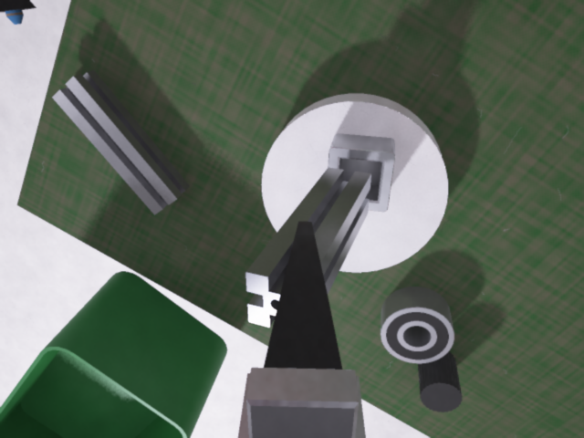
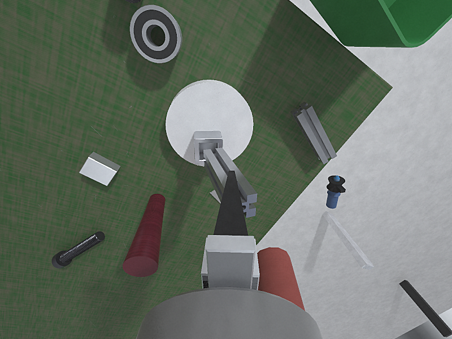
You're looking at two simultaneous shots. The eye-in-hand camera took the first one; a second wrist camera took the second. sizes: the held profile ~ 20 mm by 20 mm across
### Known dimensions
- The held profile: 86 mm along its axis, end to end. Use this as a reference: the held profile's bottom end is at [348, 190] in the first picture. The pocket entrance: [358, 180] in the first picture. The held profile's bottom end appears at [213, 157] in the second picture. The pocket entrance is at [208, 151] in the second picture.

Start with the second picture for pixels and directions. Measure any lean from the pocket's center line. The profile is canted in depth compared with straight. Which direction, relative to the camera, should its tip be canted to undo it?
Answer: Toward the camera

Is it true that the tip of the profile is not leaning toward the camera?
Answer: Yes

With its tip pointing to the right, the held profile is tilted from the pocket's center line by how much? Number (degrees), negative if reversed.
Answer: -11

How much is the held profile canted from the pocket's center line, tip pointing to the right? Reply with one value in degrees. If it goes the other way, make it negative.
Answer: -11

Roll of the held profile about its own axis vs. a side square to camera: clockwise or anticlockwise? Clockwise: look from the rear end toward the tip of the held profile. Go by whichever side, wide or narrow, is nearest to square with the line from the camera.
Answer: Clockwise

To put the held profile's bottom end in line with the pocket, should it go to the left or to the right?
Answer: Left

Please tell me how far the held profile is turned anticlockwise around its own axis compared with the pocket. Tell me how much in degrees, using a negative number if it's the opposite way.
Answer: 1

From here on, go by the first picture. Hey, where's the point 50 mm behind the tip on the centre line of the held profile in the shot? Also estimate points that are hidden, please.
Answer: [313, 246]

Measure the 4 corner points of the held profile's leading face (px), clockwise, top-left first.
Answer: [328, 167], [371, 173], [367, 213], [326, 206]

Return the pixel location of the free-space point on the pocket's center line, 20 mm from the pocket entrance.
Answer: [356, 197]

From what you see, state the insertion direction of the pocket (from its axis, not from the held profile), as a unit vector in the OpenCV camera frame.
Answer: [0.18, -0.44, 0.88]

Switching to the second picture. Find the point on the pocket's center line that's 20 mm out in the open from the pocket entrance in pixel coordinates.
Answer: [209, 160]

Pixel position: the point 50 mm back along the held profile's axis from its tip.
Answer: [227, 181]

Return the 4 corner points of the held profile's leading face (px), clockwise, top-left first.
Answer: [203, 149], [222, 147], [222, 164], [204, 167]

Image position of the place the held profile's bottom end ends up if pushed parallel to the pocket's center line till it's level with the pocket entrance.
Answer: [212, 151]

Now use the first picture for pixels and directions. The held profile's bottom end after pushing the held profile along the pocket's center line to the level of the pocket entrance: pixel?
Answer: [350, 179]

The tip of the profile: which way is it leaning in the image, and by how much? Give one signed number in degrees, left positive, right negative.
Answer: -10°

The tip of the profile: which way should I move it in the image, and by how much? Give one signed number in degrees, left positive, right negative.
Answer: 10°

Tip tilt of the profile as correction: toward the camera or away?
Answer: As correction, the tip should be tilted 4° away from the camera.
